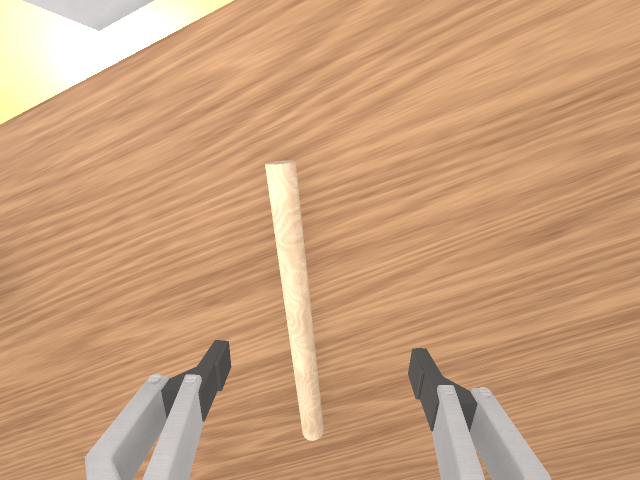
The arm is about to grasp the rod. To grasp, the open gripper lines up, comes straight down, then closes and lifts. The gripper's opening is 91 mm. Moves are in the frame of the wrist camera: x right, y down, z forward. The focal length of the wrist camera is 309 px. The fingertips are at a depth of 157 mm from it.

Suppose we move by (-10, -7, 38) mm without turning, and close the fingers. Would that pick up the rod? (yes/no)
no
